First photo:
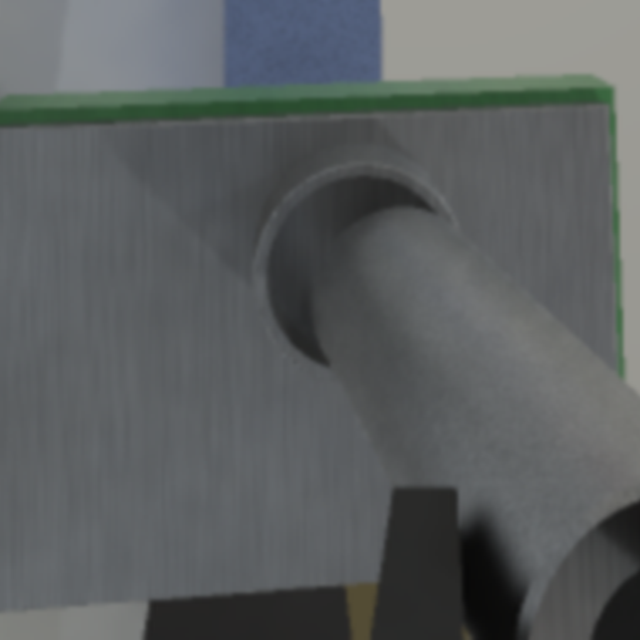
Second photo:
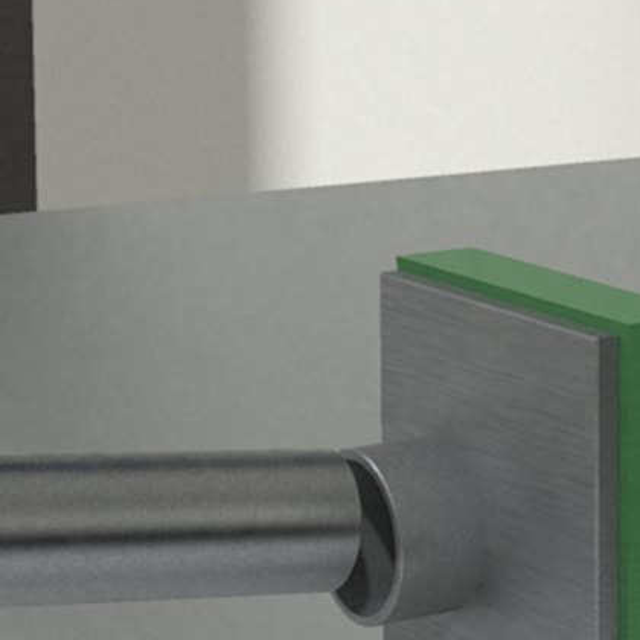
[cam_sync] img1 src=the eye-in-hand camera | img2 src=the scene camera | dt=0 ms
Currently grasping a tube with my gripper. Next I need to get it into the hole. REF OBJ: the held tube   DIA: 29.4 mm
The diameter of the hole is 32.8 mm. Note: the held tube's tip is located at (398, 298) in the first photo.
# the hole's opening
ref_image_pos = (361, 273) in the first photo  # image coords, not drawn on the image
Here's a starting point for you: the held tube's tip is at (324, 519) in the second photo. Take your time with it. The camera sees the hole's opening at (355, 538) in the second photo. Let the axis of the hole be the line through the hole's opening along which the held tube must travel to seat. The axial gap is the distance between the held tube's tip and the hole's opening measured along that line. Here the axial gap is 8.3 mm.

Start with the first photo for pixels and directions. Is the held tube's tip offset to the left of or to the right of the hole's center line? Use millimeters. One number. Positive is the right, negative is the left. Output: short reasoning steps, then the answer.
Leading end at (398, 298), hole at (361, 273)
Gap along the axis ≈ 8.3 mm
Pushed straight in, it lands at (393, 283)
Its miss has a component of 28.2 px to the right
Scale that way ≈ 5.84 px/mm
Offset = 28.2 / 5.84 = 4.8 mm
Answer: +4.8

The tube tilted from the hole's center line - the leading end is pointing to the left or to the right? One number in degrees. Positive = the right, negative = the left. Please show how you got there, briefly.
Leading end at (398, 298)
50 mm back along its center line: (483, 408)
If it were straight, that would be at (435, 412)
The difference has a component of 46.8 px to the right
At about 7.71 px/mm, that's 46.8 / 7.71 = 6.1 mm
Its rear end leans asin(6.1 / 50) = 7° that way, so its leading end points to the left
Answer: -7

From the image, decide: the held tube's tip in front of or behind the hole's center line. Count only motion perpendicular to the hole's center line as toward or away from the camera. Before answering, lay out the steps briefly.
The first photo: leading end at (398, 298), hole at (361, 273)
The second photo: leading end at (324, 519), hole at (355, 538)
Let g be the gap along the axis, d the offset away from the first photo's camera, and s the offset to the right in the first photo
s ≈ 4.8 mm
In the first photo it looks 5.4 mm out along the axis: 0.27 g + 0.96 d - 0.03 s = 5.4
In the second photo it looks 5.6 mm out along the axis: 0.88 g - 0.47 d - 0.02 s = 5.6
Solving: g = 8.3 mm, d = 3.4 mm
Answer: Behind
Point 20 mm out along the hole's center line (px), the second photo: (269, 553)
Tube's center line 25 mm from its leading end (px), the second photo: (215, 523)
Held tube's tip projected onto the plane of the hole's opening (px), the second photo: (360, 513)

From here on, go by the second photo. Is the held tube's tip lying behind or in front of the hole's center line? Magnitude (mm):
3.6 mm in front

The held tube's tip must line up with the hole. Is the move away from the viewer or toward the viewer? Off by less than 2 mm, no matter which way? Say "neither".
Away

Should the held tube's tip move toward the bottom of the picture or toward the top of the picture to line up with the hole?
Down

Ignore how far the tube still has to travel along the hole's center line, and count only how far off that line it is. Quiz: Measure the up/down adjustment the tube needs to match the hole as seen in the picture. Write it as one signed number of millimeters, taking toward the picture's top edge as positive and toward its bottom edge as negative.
-4.7 mm
